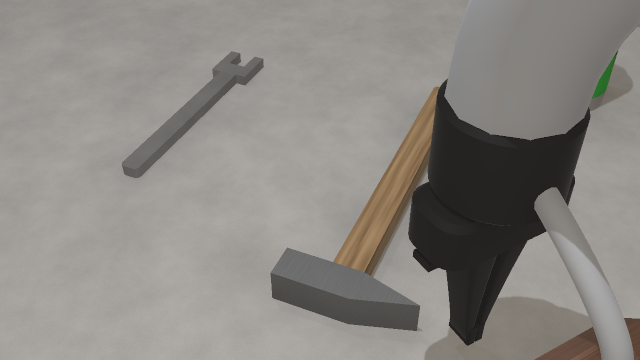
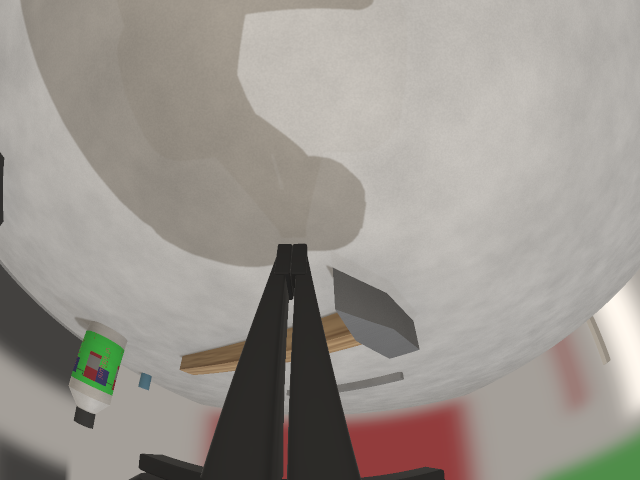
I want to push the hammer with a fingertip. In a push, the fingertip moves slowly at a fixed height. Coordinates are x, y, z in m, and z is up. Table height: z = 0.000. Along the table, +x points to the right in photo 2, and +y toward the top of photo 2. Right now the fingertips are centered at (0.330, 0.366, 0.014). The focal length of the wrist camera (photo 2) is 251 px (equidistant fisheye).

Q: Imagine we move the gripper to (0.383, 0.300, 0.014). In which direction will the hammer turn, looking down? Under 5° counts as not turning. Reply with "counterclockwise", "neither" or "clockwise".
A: clockwise
